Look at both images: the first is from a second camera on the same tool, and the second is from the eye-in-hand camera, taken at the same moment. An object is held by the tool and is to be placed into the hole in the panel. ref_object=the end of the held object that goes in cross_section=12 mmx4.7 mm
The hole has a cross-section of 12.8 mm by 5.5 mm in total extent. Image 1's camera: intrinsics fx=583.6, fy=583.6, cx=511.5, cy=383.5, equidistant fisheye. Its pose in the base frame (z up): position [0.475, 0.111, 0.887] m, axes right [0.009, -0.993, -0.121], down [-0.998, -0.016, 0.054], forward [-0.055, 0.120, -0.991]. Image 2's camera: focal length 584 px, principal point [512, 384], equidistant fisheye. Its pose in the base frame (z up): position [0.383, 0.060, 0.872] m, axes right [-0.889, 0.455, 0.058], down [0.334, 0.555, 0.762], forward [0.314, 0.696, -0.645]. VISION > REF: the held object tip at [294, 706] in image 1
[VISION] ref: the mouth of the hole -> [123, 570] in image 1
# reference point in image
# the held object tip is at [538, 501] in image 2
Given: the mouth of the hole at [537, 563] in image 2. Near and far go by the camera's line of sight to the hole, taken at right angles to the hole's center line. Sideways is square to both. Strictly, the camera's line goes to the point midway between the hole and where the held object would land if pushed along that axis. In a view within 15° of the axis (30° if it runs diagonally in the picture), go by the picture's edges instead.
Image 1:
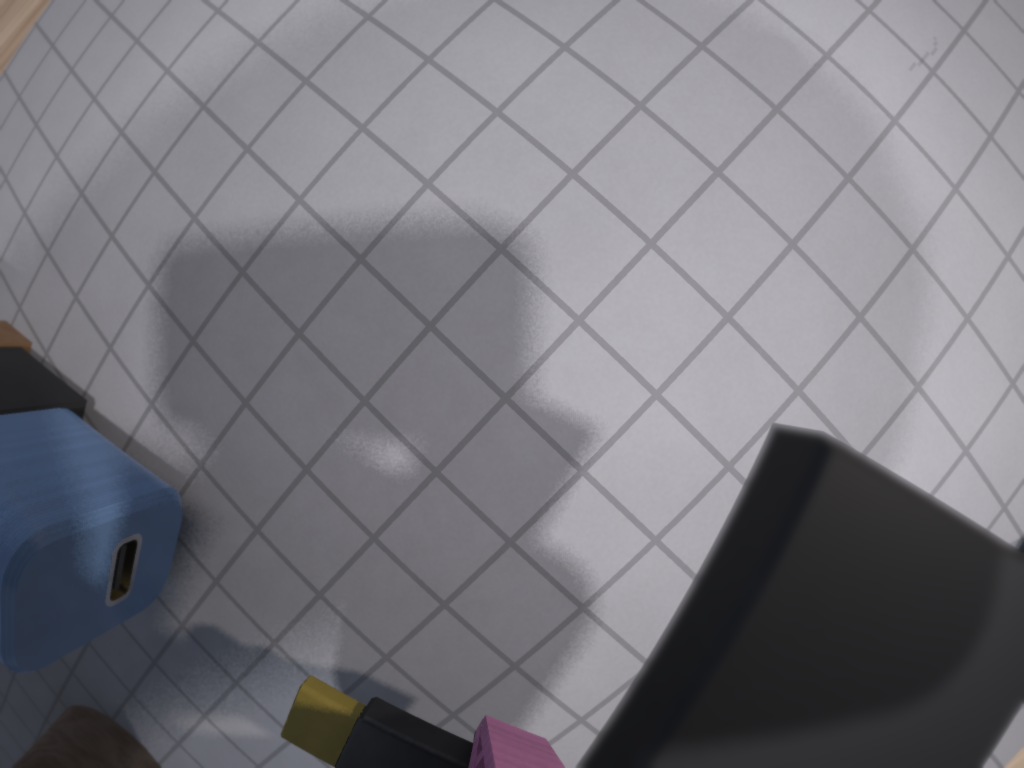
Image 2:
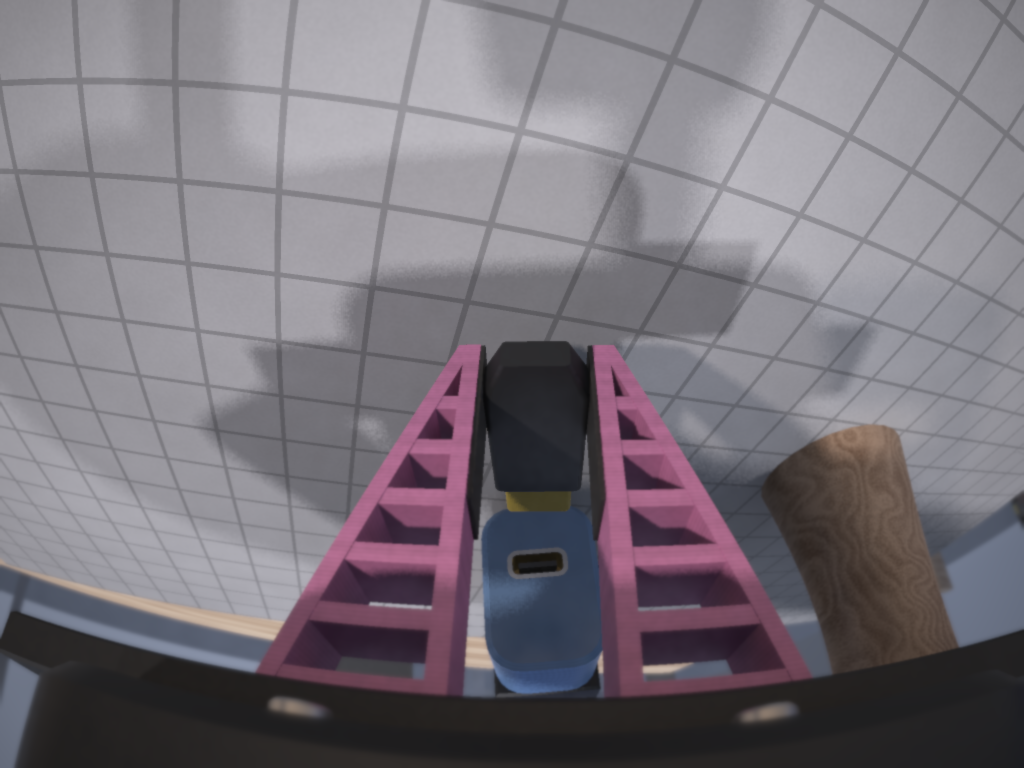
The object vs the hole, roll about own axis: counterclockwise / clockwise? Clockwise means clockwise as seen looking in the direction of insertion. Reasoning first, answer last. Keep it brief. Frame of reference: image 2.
Across its leading end, its midline runs from [507, 501] to [570, 501]
Matched to the hole, that would run from [507, 503] to [569, 498]
So it's rolled about 5° clockwise
Final answer: Clockwise

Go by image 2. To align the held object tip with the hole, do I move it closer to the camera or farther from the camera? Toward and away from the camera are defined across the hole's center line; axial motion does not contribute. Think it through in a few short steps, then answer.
Image 2: leading end at [538, 501], hole at [537, 563]
Image 1: leading end at [294, 706], hole at [123, 570]
Let g be the gap along the axis, d the offset away from image 2's camera, and s the offset to the right in image 2
s ≈ 0.5 mm
In image 2 it looks 11.9 mm out along the axis: 0.38 g + 0.92 d = 11.9
In image 1 it looks 32.7 mm out along the axis: 0.87 g + 0.38 d + 0.31 s = 32.7
Solving: g = 38.7 mm, d = -3.1 mm
Final answer: Farther

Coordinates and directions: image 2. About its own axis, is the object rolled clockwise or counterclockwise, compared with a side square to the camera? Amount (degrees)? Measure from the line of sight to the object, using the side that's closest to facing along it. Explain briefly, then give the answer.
Across its leading end, its midline runs from [507, 501] to [570, 501]
Square to the camera, that would run from [507, 502] to [570, 500]
So it's rolled about 1° clockwise
Final answer: 1° clockwise

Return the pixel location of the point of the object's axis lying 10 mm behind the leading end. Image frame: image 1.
[351, 738]

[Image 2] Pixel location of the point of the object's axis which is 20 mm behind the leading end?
[537, 443]

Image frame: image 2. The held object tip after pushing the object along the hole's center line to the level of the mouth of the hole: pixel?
[539, 574]

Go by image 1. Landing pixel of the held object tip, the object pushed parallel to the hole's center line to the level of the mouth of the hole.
[111, 577]
